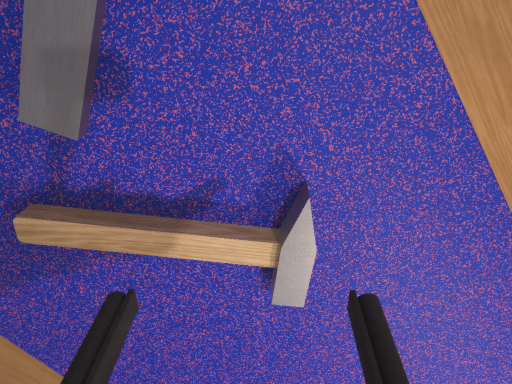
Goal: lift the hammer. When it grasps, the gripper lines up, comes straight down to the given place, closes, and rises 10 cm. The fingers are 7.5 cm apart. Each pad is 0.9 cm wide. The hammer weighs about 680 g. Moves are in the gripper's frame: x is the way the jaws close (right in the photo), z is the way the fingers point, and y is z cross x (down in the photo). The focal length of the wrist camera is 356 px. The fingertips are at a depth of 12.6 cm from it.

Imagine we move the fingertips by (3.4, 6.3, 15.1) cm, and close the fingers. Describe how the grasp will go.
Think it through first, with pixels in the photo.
Open fingertips: (252, 215) and (345, 215)
Their height above the table: 1.9 cm
Way in: clear.
The fingers overlap it by 1.0 cm from their tips.
Width at the pads: 1.5 cm
Once gripped, the pads press on it about 15° from head-on.
Weight: about 680 g
Center of mass: (278, 253), 4.7 cm horizontally from the middle of where it's gripped
That's more twist than the pads can resist.
Answer: It swings in the fingers, since they grip too far from its center of mass.
